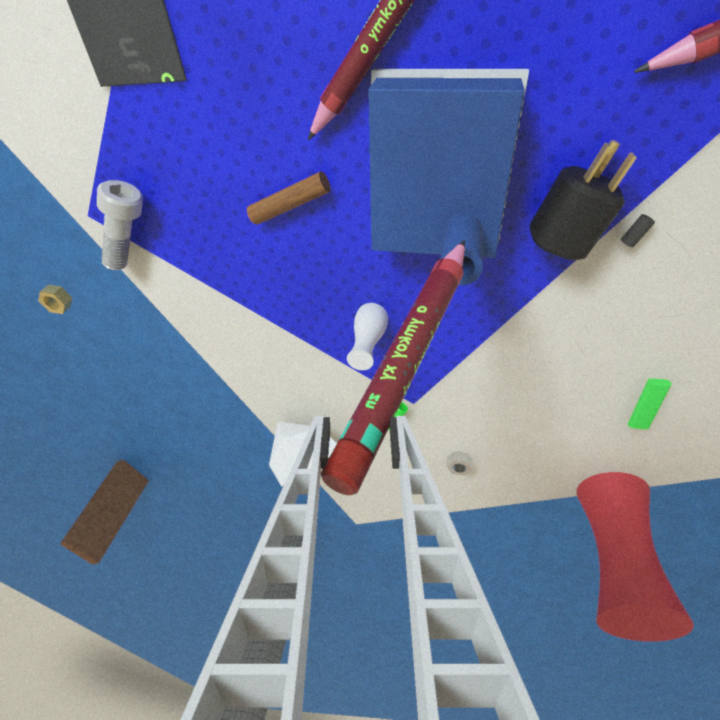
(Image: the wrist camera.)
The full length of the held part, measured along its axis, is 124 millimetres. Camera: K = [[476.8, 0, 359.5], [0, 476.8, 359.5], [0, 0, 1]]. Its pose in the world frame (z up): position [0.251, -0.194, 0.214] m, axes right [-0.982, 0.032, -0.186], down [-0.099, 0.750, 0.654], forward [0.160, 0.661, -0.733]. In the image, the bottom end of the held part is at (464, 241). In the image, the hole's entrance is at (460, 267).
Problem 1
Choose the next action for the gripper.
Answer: Swing the held part's back end 15° right and 7° toward the camera, pivoting on its leading end. Move the held part 1 mm left and 15 mm away from the camera. Then guide it straight in.
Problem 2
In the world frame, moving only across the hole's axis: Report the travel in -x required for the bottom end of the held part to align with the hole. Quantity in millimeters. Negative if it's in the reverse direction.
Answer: 0
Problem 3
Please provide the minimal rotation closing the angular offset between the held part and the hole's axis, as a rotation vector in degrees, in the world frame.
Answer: [8, -14, 0]
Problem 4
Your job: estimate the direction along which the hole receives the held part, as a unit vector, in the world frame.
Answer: [0.00, 0.00, -1.00]
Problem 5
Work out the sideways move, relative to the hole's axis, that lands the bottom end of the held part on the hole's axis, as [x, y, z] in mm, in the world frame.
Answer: [-0.1, 15.1, 0.0]
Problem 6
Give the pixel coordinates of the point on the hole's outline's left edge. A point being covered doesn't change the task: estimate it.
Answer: (447, 267)
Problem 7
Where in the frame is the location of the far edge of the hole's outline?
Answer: (460, 279)
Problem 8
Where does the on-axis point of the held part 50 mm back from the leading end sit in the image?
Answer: (425, 316)
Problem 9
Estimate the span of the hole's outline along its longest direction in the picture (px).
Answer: 28 px
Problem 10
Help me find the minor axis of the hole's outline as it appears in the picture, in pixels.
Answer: 24 px
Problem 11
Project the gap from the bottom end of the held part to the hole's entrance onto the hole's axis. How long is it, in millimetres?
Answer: 3 mm
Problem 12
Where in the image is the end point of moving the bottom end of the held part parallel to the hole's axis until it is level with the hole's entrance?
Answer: (464, 237)
